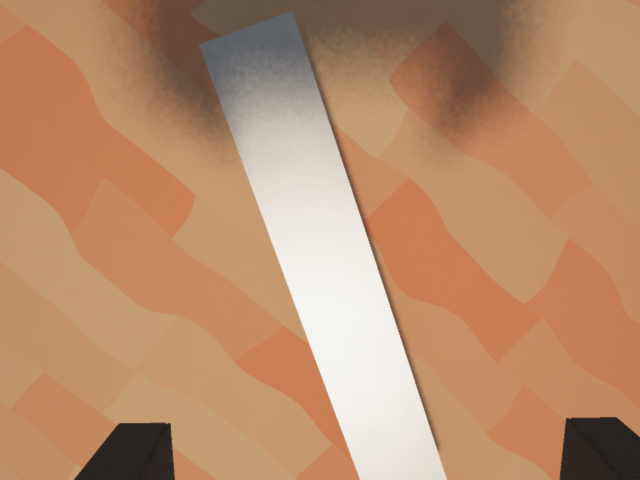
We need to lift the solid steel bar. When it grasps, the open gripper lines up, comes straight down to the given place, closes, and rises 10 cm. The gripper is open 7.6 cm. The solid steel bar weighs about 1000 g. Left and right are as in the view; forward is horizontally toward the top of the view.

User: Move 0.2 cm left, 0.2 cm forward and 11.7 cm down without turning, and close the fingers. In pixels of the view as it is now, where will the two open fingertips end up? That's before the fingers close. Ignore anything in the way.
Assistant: [241, 278] and [428, 276]

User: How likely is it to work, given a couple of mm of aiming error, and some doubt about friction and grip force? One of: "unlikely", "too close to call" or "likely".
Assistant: too close to call
